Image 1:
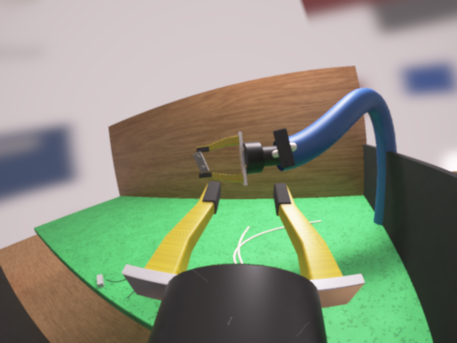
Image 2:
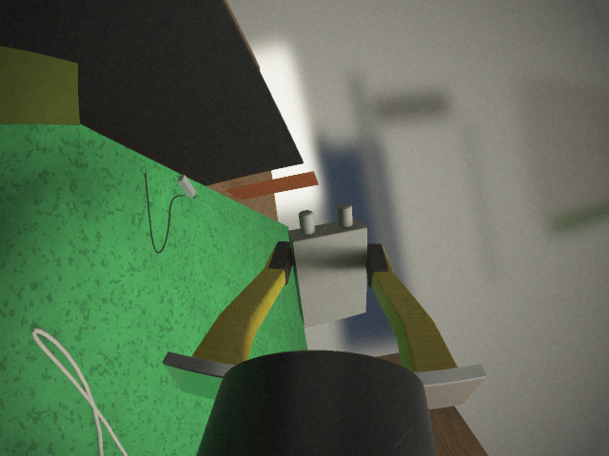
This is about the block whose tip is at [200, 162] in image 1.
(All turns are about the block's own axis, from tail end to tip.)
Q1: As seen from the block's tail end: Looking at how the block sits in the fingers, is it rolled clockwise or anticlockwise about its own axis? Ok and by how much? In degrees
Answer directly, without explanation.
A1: 19° clockwise

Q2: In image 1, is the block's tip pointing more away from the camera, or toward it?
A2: Toward

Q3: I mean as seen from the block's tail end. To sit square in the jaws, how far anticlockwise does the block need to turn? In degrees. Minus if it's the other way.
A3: 19

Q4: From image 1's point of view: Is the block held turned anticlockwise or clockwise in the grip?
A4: Anticlockwise

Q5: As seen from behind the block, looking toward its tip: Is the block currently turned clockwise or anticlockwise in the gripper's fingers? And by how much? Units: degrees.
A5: 19° clockwise
